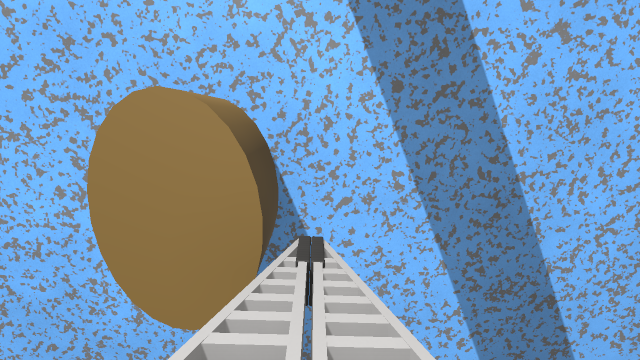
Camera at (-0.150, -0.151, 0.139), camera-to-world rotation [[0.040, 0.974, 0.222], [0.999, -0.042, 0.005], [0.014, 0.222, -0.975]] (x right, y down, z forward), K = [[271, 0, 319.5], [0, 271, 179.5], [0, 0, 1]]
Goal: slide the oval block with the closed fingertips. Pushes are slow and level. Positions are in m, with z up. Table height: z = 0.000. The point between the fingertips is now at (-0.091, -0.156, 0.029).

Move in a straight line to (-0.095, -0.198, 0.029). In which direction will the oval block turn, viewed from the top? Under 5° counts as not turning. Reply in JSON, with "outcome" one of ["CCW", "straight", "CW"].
{"outcome": "CW"}
